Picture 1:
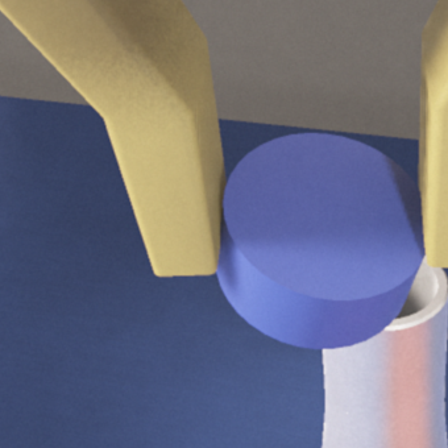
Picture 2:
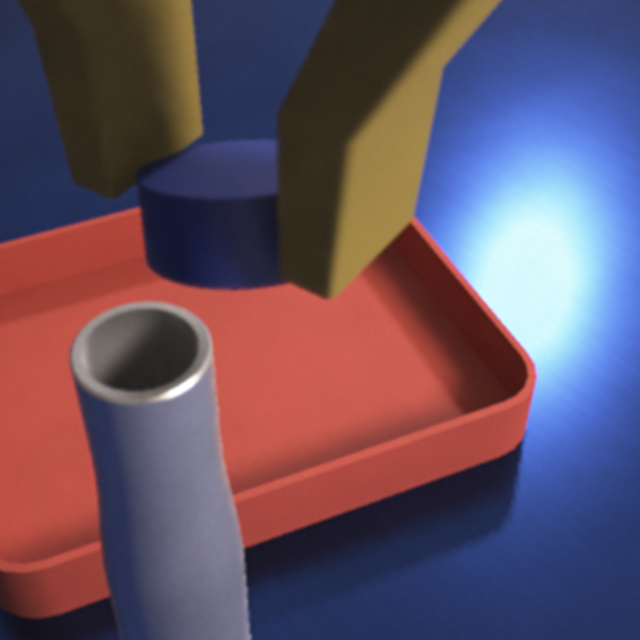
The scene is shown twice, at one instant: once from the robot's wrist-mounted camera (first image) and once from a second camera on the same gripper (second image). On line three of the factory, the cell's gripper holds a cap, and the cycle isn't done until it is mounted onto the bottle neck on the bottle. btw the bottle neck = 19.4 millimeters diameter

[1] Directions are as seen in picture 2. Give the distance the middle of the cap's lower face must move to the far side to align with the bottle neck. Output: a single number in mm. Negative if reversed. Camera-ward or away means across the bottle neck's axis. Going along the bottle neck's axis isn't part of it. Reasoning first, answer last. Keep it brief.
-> Picture 2: lower end at (245, 252), bottle neck at (140, 348)
Picture 1: lower end at (313, 266), bottle neck at (384, 284)
Let g be the gap along the axis, d the offset away from picture 2's camera, and s the offset to the right in picture 2
s ≈ 15.1 mm
In picture 2 it looks 10.0 mm out along the axis: 0.71 g + 0.7 d - 0.05 s = 10.0
In picture 1 it looks 2.4 mm out along the axis: 0.76 g - 0.45 d - 0.46 s = 2.4
Solving: g = 13.4 mm, d = 1.8 mm
=> -1.8
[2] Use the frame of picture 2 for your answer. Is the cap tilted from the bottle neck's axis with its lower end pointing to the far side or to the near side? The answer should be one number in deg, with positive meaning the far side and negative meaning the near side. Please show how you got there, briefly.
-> If it were straight, the cap would be seen about 50° from end-on
It's seen about 70° from end-on
Its back end leans 70 - 50 = 20° to the far side, so its lower end points to the near side
=> -20
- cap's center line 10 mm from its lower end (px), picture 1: (327, 219)
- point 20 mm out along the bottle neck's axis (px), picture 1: (383, 170)
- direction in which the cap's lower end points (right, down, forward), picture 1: [-0.19, 0.51, 0.84]
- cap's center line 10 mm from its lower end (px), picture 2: (240, 176)
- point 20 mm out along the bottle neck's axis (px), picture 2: (122, 232)
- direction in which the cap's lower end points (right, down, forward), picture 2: [0.06, 0.91, 0.42]
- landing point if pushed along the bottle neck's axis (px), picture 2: (249, 327)
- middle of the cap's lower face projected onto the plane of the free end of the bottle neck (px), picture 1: (318, 340)
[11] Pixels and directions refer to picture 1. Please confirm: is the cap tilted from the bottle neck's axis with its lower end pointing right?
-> no
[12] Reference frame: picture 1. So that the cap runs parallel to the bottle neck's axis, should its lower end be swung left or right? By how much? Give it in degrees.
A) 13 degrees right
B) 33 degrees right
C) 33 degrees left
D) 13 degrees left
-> A
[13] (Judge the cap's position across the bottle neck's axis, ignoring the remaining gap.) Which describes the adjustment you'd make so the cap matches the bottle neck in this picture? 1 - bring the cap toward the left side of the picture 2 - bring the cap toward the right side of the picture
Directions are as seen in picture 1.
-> 2
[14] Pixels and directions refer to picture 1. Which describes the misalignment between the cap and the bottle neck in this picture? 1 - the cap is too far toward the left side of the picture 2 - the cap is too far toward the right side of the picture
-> 1
